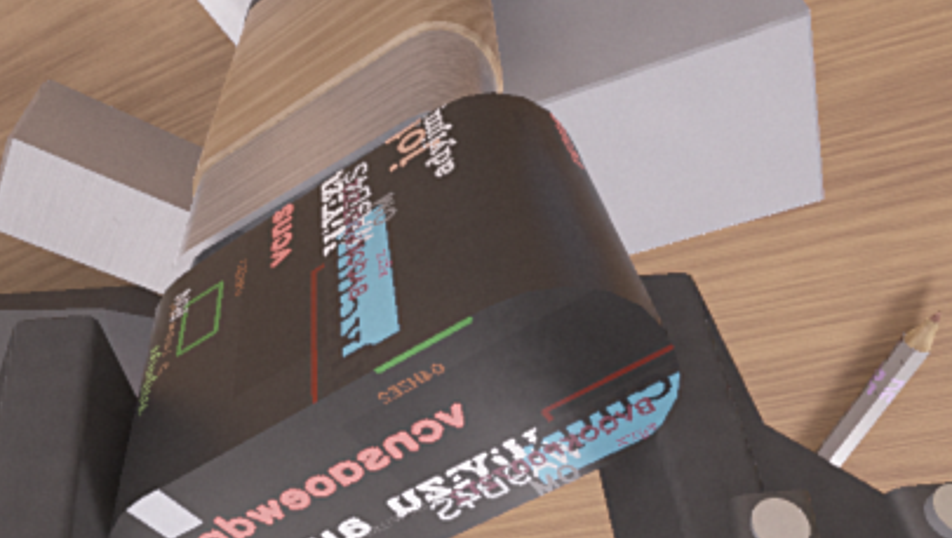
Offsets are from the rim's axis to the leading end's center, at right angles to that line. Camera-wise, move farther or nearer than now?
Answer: Farther

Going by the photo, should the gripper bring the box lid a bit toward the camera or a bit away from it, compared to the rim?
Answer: A bit away from the camera, 3.6 mm.

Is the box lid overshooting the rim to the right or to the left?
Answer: right

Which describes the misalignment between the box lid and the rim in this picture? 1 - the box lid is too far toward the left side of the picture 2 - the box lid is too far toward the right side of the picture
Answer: 2

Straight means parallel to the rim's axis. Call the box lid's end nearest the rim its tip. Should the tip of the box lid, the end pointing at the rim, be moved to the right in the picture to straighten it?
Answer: Yes

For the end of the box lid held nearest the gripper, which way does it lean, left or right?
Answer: right

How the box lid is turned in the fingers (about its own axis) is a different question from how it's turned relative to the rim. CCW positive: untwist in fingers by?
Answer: -31.9°

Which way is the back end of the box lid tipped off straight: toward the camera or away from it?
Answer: The back end is tipped toward the camera.

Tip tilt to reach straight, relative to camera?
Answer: 4.2° toward the camera.

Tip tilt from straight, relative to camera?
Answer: 4.2° away from the camera.
